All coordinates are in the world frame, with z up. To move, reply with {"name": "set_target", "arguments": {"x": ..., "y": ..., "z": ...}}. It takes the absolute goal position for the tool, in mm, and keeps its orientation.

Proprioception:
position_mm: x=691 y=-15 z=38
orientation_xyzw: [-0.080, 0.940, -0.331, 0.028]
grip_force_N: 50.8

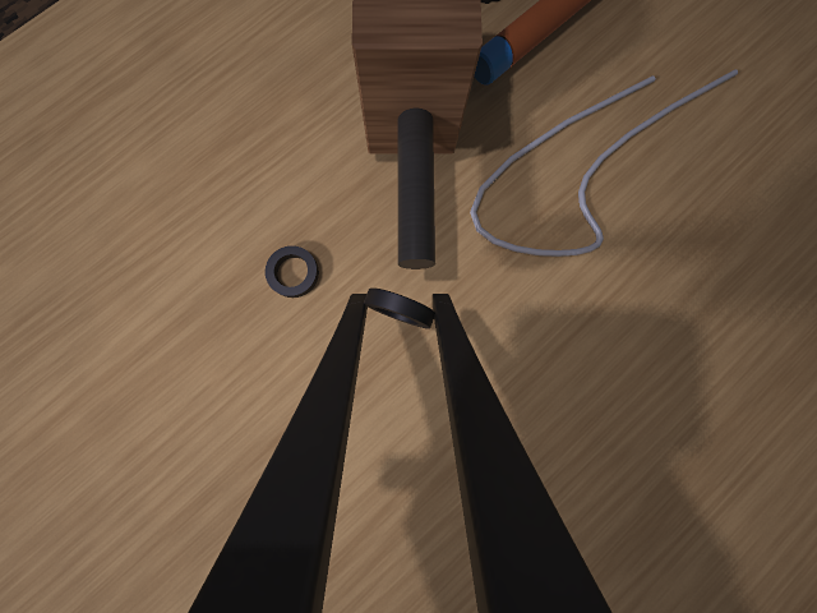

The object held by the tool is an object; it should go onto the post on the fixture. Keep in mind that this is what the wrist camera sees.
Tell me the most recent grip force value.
50.8 N
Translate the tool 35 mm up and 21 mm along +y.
{"name": "set_target", "arguments": {"x": 691, "y": 6, "z": 73}}
